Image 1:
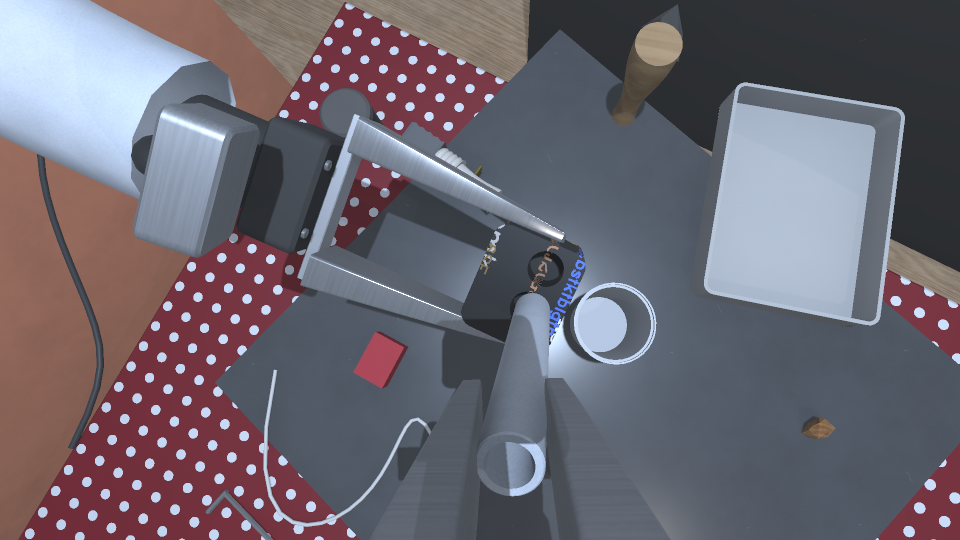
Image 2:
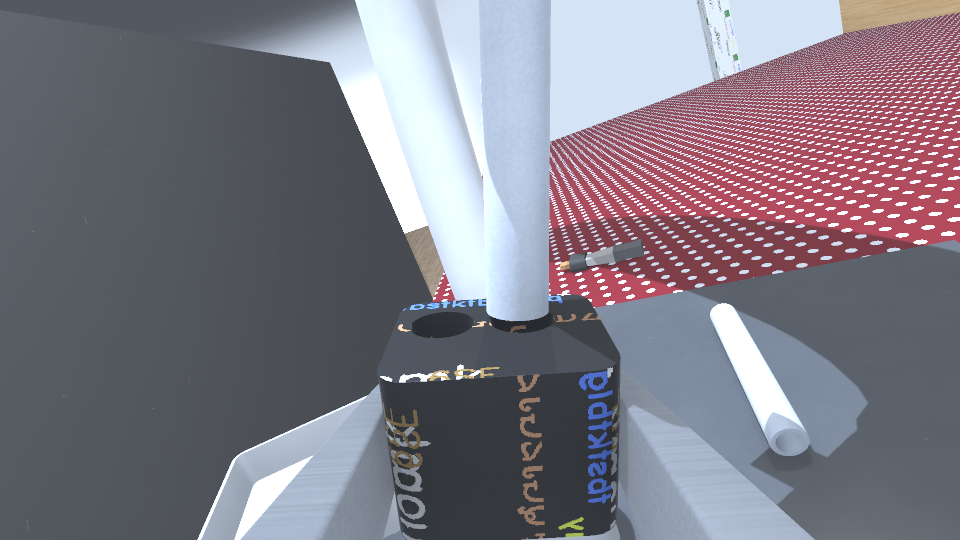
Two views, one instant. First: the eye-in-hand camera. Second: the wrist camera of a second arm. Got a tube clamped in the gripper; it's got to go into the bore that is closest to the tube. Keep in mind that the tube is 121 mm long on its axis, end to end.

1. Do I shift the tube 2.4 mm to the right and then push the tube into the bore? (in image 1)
No. That move goes the wrong way. Swing the tube's back end 3° toward the top of the picture, pivoting on its tip. Shift the tube 2.4 mm to the left. Then push it straight in.
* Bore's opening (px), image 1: (527, 309)
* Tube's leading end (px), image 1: (532, 310)
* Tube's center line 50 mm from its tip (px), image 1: (526, 349)
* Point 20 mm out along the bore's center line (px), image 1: (523, 319)
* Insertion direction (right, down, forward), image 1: [0.16, -0.15, 0.98]
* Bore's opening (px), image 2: (522, 319)
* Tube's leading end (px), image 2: (517, 310)
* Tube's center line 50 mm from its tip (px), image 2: (515, 105)
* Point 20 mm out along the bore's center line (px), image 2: (518, 242)
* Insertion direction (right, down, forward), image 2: [0.06, 0.95, 0.30]
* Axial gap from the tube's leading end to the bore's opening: 1.6 mm
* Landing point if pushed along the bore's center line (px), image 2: (517, 316)
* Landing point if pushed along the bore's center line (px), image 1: (532, 309)
